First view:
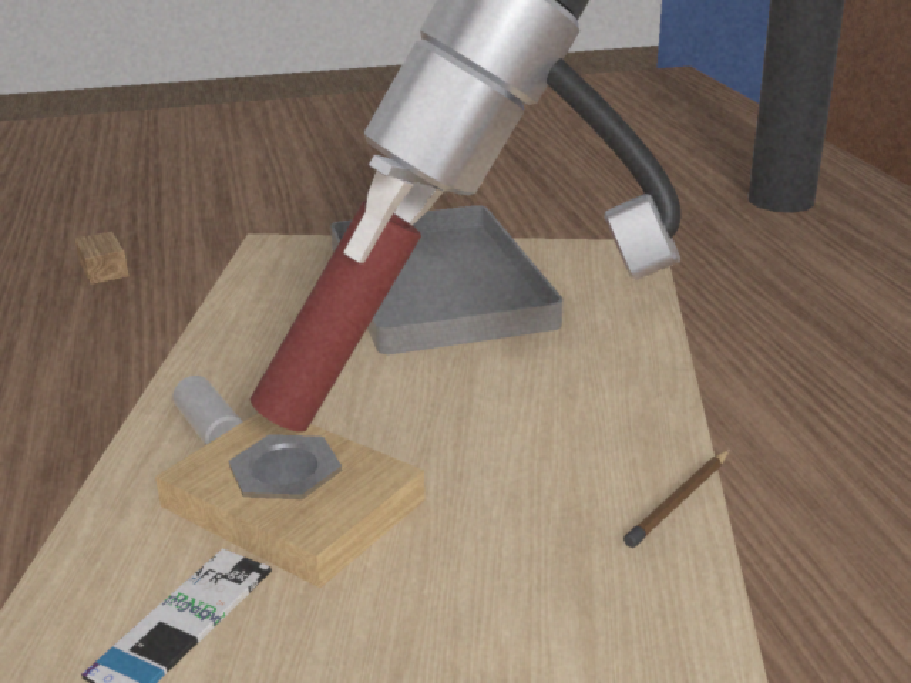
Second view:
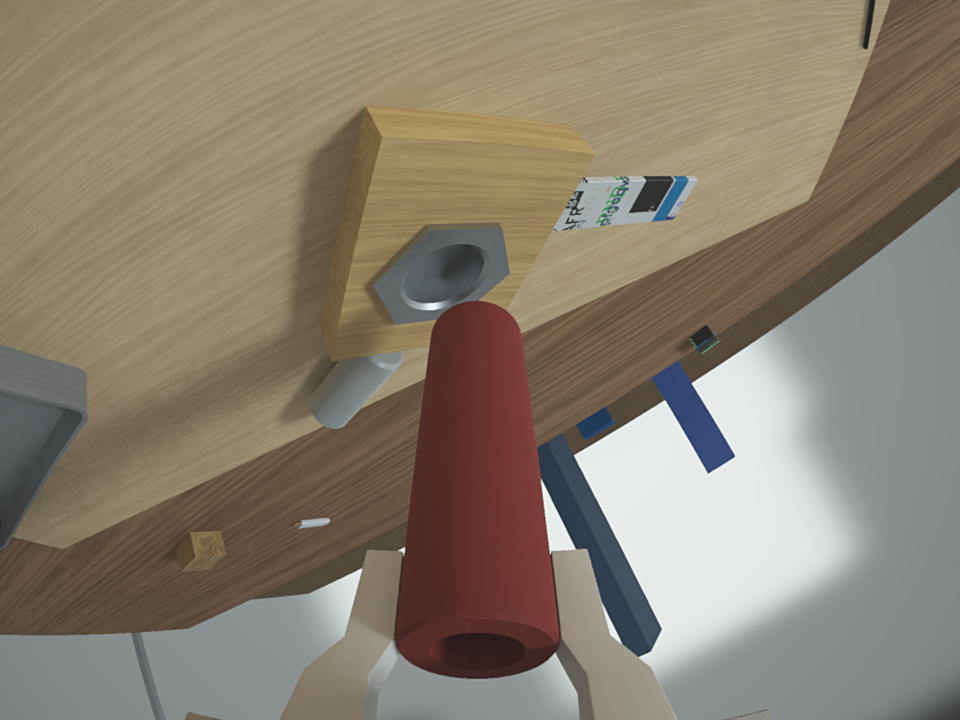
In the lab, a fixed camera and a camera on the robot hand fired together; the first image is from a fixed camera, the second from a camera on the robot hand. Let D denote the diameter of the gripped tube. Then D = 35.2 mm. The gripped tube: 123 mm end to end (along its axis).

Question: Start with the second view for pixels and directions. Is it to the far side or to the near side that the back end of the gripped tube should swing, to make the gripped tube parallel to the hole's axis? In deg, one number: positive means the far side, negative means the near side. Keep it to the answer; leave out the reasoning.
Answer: 32
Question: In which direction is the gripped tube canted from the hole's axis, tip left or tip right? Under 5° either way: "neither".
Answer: Right
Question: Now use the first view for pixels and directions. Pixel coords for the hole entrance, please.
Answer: [284, 463]
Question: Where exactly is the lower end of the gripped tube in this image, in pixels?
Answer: [279, 413]
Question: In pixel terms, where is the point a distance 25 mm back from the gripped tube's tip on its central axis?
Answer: [301, 374]
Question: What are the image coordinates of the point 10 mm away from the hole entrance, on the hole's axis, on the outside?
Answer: [282, 448]
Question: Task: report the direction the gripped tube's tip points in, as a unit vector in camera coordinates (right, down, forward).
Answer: [-0.51, 0.83, 0.20]
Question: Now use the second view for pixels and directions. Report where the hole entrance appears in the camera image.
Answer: [446, 278]
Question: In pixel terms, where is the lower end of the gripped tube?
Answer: [476, 341]
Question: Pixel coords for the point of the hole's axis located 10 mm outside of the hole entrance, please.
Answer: [455, 296]
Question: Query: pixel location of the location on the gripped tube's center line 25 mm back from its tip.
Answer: [476, 379]
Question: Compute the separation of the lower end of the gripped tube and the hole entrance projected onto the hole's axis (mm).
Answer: 32.8
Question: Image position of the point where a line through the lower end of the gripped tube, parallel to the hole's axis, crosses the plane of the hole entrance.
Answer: [445, 279]
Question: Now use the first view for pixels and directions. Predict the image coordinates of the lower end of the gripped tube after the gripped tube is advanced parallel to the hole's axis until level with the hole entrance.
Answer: [285, 462]
